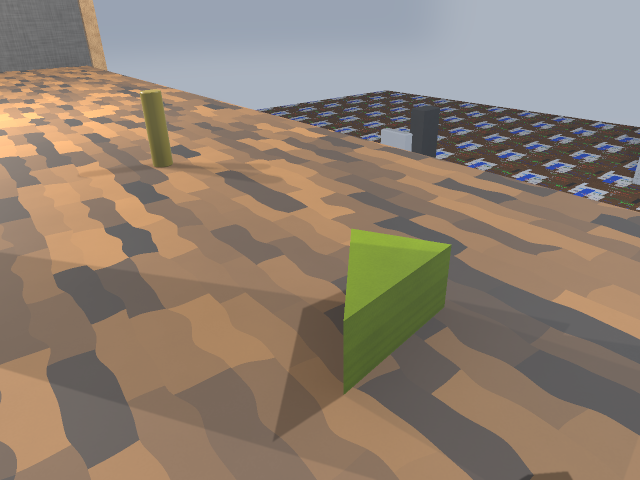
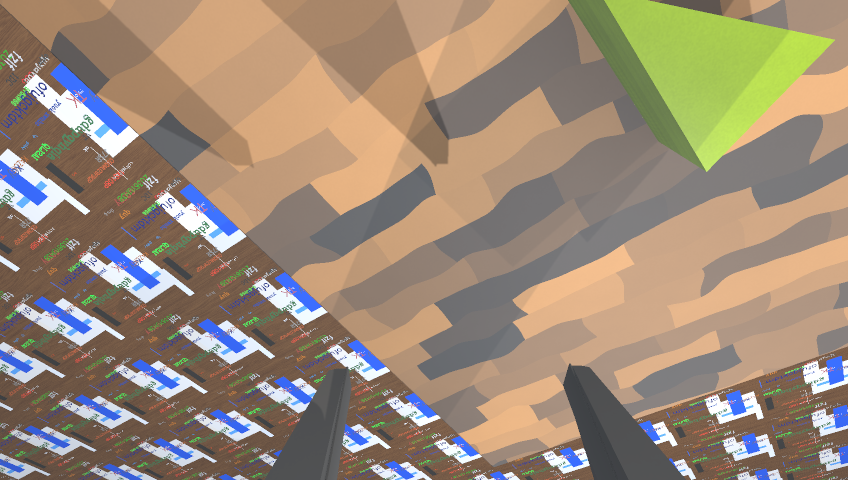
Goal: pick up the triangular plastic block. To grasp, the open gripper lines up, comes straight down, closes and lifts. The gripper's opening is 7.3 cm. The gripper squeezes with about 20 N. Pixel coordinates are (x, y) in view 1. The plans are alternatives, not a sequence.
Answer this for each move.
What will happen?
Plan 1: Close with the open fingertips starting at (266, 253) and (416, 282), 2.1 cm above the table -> A finger hits the triangular plastic block on the way in.
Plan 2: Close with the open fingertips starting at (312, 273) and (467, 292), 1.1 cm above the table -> It's held firmly, and lifts cleanly.
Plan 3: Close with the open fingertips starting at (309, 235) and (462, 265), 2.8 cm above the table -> It's held firmly, and lifts cleanly.
